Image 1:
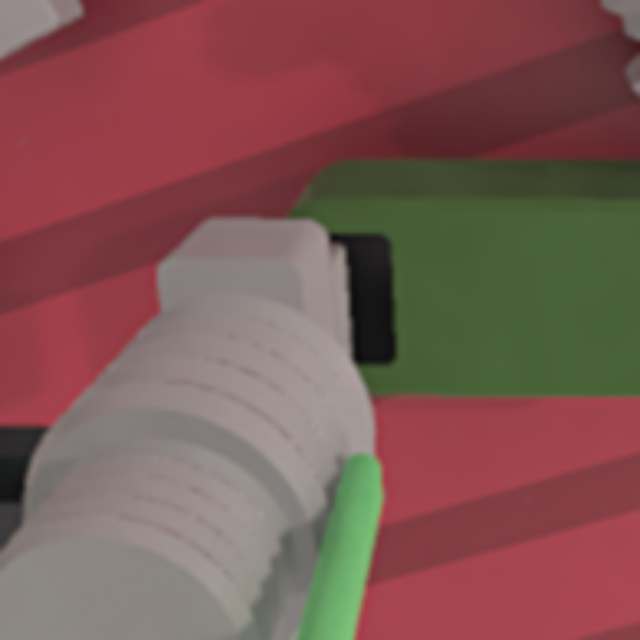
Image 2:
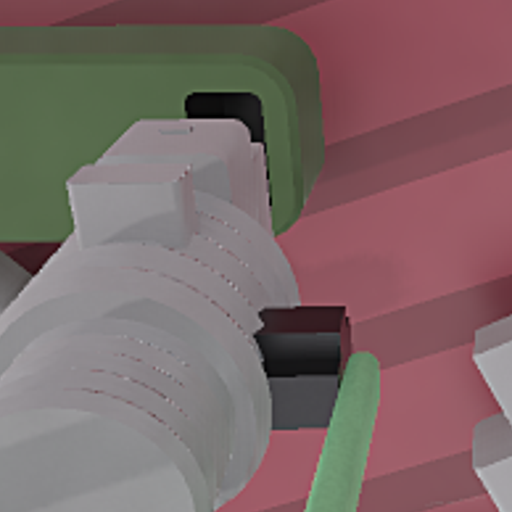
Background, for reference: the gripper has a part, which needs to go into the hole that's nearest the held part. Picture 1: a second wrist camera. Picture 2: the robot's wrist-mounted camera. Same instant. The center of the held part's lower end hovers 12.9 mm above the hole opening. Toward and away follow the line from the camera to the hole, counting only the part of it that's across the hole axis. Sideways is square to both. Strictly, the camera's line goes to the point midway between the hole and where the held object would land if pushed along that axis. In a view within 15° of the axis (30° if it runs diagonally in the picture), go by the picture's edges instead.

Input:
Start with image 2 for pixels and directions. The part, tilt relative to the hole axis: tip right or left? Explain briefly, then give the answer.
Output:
Tip at (238, 198)
50 mm back along its center line: (171, 324)
If it were straight, that would be at (158, 322)
The difference has a component of 12.7 px right
At about 6.48 px/mm, that's 12.7 / 6.48 = 2.0 mm
Its tail end leans asin(2.0 / 50) = 2° that way, so its tip points left
=> Left
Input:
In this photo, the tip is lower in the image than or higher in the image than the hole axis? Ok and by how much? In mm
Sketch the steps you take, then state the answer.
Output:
Tip at (238, 198), hole at (229, 156)
Gap along the axis ≈ 12.9 mm
Pushed straight in, it lands at (253, 176)
Its miss has a component of 19.5 px down in the image
Scale that way ≈ 4.36 px/mm
Offset = 19.5 / 4.36 = 4.5 mm
=> 4.5 mm lower
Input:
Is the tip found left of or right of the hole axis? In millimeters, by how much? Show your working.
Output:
Tip at (238, 198), hole at (229, 156)
Gap along the axis ≈ 12.9 mm
Pushed straight in, it lands at (253, 176)
Its miss has a component of 22.3 px right
Scale that way ≈ 4.64 px/mm
Offset = 22.3 / 4.64 = 4.8 mm
=> 4.8 mm right
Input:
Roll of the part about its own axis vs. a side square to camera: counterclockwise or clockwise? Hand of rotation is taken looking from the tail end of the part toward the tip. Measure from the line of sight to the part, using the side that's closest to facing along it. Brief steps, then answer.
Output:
Across its tip, its midline runs from (208, 199) to (268, 198)
Square to the camera, that would run from (211, 185) to (266, 212)
So it's rolled about 31° counterclockwise
=> Counterclockwise
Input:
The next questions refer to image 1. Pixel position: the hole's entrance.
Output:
(353, 301)
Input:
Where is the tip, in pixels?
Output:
(315, 306)
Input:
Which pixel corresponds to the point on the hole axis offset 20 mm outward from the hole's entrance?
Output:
(336, 345)
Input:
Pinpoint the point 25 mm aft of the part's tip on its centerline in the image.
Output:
(279, 366)
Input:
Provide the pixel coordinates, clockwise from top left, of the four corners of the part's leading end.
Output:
(277, 244), (343, 246), (351, 365), (287, 364)
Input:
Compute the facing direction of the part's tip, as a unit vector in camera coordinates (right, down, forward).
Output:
[0.05, -0.36, 0.93]
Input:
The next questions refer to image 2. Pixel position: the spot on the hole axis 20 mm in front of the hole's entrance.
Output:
(202, 191)
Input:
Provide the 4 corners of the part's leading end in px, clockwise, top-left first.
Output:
(201, 144), (263, 142), (274, 250), (215, 252)
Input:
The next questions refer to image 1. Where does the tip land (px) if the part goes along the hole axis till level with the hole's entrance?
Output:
(327, 280)
